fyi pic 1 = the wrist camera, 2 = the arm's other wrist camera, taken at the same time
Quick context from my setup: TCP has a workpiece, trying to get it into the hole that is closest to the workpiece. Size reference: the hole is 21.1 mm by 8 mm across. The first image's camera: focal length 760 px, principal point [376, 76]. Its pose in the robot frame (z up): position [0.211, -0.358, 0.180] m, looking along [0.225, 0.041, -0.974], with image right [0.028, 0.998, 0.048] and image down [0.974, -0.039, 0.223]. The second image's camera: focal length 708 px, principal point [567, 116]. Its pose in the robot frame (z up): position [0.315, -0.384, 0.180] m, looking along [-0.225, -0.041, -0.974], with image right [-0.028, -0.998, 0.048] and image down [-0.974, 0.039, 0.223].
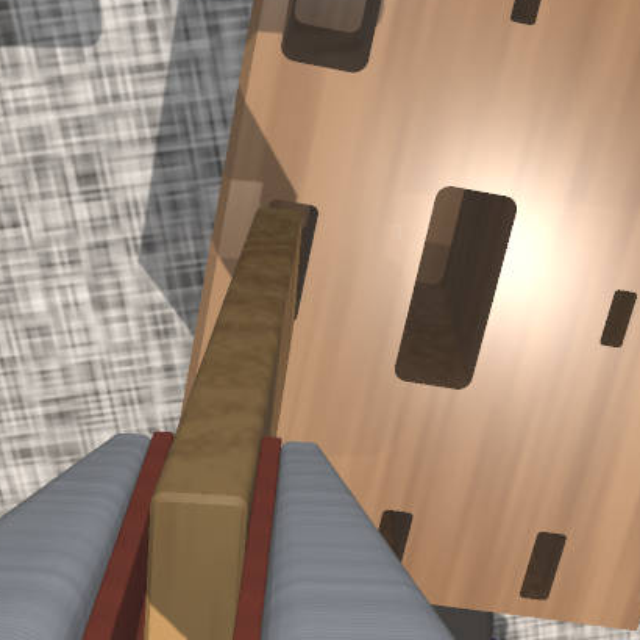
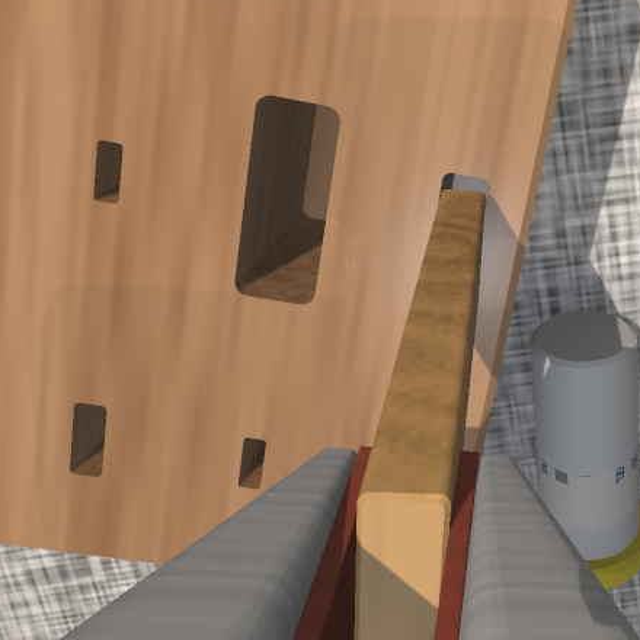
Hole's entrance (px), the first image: [283, 262]
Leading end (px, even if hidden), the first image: [275, 269]
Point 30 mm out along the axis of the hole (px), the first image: [266, 373]
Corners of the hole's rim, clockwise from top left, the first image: [270, 197], [319, 206], [295, 323], [247, 316]
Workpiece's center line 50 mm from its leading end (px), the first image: [221, 494]
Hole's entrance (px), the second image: [456, 233]
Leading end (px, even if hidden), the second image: [460, 246]
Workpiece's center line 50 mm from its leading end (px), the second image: [420, 475]
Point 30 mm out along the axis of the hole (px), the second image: [432, 322]
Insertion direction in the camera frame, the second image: [-0.05, -0.22, 0.97]
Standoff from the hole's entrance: 3.8 mm
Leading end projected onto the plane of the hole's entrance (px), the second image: [462, 237]
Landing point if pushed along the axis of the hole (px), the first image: [277, 258]

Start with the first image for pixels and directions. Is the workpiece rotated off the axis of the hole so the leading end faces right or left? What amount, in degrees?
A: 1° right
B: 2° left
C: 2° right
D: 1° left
C

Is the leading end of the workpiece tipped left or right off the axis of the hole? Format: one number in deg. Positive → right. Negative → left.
2

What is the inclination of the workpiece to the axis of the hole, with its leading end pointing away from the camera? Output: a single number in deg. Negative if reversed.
3

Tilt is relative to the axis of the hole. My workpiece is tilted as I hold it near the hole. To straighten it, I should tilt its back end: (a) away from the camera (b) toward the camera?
a

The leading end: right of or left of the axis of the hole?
Left

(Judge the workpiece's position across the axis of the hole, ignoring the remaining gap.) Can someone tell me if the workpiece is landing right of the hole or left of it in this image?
It's landing left of it.

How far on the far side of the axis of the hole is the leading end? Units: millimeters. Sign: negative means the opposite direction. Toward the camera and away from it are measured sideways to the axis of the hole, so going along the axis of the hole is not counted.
-0.5

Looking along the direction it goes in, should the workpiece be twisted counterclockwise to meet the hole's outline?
No.

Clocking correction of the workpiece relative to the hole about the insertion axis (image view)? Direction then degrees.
CW 7 deg
